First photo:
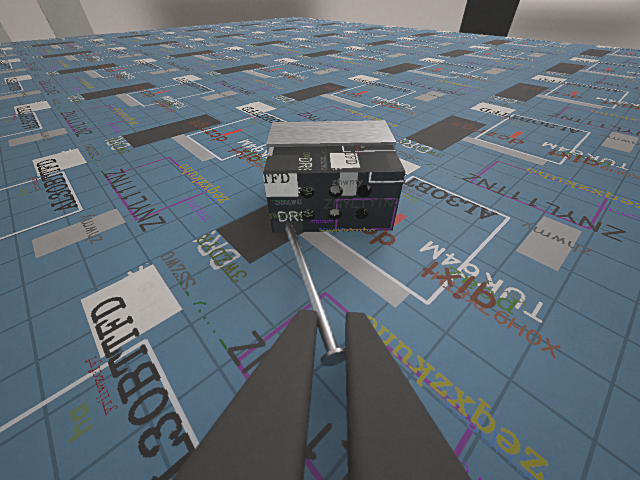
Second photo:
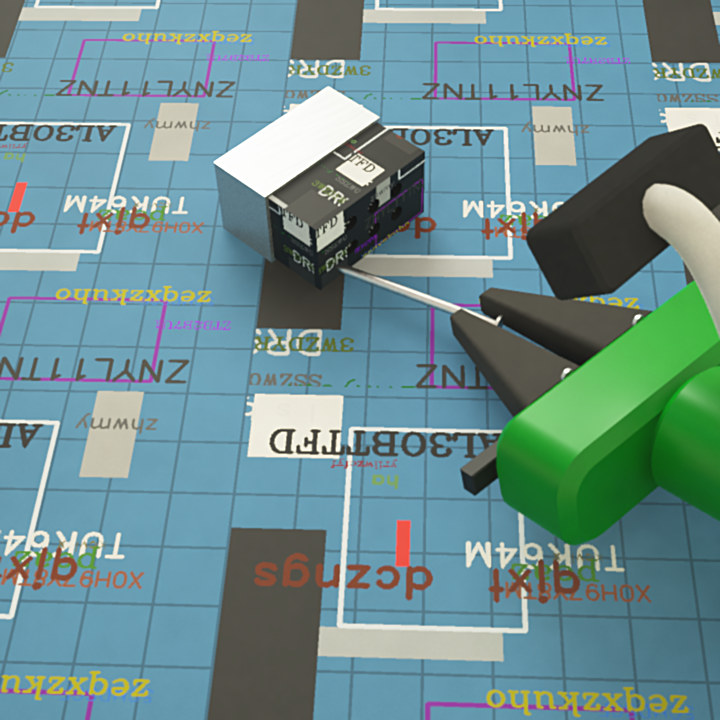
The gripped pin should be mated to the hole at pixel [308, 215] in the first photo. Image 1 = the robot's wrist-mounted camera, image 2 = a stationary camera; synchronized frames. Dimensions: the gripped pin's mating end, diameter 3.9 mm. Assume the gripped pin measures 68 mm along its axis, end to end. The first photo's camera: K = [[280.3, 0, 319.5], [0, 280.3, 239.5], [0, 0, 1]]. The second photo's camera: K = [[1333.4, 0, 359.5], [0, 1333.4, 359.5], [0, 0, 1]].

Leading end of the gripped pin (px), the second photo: [334, 265]
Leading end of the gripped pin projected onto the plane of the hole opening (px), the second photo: [333, 265]
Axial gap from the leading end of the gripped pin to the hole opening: 0 mm
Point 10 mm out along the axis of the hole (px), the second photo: [371, 259]
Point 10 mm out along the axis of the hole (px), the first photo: [308, 229]
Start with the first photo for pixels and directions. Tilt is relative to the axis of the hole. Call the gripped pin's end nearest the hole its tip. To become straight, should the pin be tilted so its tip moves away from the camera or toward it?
It should be tilted so its tip moves toward the camera.
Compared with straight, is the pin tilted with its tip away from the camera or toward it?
It's tilted with its tip away from the camera.
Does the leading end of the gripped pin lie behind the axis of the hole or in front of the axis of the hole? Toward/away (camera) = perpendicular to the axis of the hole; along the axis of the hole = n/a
Behind
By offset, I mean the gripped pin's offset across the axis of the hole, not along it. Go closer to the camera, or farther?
Closer.
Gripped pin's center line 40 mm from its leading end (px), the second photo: [430, 301]
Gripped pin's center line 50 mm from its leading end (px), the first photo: [318, 309]
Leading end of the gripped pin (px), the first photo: [286, 220]
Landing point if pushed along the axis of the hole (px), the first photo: [286, 219]
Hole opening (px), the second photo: [352, 246]
